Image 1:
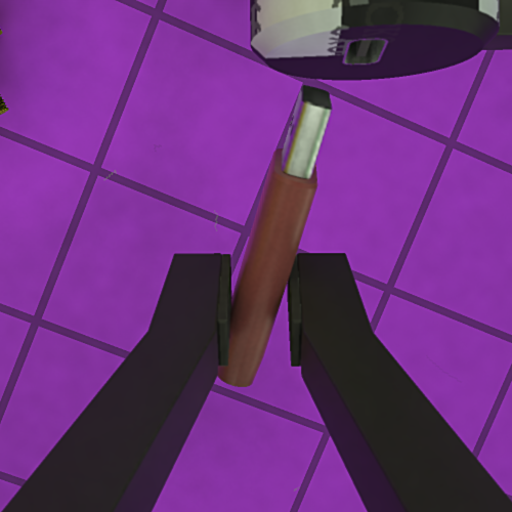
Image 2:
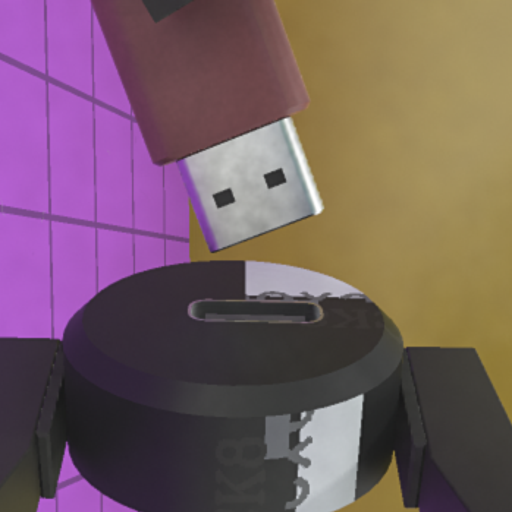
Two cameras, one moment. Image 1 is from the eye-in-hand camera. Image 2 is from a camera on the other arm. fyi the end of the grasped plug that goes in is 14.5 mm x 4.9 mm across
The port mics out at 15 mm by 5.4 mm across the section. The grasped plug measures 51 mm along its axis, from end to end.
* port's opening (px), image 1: (364, 52)
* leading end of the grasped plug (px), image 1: (316, 95)
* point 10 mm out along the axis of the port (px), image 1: (365, 114)
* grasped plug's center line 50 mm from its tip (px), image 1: (237, 358)
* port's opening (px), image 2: (255, 311)
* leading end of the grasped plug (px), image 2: (267, 232)
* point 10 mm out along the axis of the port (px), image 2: (258, 230)
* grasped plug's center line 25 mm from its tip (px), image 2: (192, 30)
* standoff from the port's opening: 7.0 mm
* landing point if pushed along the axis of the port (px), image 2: (265, 285)
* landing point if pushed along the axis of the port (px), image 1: (315, 52)
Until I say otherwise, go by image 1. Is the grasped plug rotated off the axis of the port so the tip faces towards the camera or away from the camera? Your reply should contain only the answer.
towards
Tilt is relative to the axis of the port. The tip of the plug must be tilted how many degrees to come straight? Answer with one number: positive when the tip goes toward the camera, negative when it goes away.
-22.0°
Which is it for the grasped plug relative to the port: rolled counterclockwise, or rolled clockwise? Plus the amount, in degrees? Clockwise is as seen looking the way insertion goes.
clockwise, 2.4°
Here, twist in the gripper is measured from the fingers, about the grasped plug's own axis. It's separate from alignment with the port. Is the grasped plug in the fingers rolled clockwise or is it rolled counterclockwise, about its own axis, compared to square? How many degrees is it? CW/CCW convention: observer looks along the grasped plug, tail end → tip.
counterclockwise, 2.4°
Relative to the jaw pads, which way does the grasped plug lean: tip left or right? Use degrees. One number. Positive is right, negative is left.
15.3
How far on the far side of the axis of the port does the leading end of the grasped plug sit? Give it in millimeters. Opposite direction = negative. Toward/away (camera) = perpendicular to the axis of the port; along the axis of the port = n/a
-1.9
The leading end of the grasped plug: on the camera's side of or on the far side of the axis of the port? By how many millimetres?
camera's side, 1.9 mm
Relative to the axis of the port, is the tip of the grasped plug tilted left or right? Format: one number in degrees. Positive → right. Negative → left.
18.4
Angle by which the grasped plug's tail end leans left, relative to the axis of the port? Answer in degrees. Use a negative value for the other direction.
18.4
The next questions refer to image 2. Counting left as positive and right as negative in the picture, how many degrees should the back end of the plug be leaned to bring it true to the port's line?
-22.5°
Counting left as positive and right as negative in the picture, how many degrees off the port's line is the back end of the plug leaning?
22.5°
